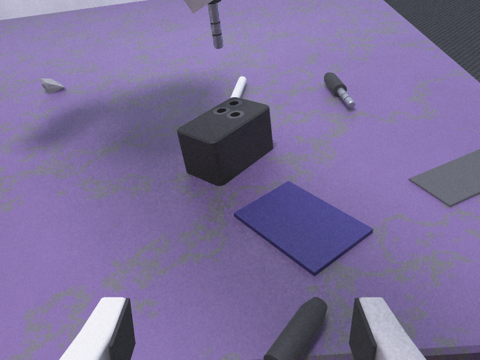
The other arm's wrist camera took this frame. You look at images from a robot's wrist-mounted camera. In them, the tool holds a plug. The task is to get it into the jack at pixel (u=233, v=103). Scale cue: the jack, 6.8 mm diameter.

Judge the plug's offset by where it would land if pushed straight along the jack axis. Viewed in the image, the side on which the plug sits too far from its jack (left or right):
Left
